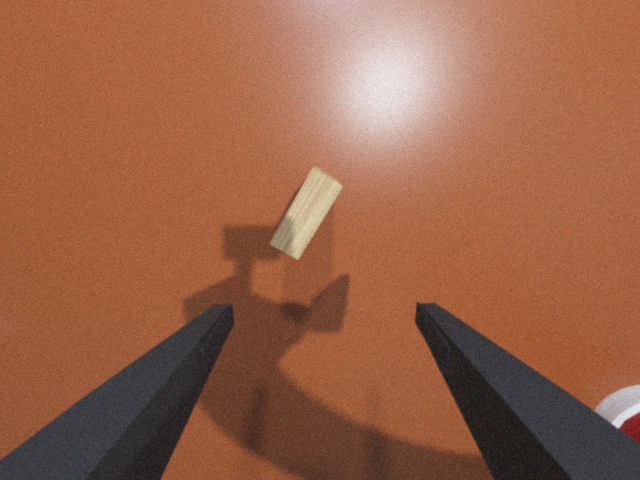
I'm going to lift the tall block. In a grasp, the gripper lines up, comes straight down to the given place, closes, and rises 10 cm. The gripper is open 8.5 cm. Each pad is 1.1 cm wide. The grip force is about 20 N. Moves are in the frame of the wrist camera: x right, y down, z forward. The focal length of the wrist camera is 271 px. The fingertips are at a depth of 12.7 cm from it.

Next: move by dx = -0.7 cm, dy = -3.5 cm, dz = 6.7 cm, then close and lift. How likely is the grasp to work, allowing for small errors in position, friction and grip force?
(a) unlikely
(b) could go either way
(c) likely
b

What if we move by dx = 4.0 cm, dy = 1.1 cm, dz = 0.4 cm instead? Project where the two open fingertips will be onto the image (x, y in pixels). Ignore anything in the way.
[318, 333] and [495, 332]

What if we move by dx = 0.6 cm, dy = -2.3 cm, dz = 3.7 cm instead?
[263, 258] and [404, 257]

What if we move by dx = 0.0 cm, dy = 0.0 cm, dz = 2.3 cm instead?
[247, 302] and [400, 300]

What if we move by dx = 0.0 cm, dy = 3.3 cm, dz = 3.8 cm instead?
[253, 350] and [393, 349]
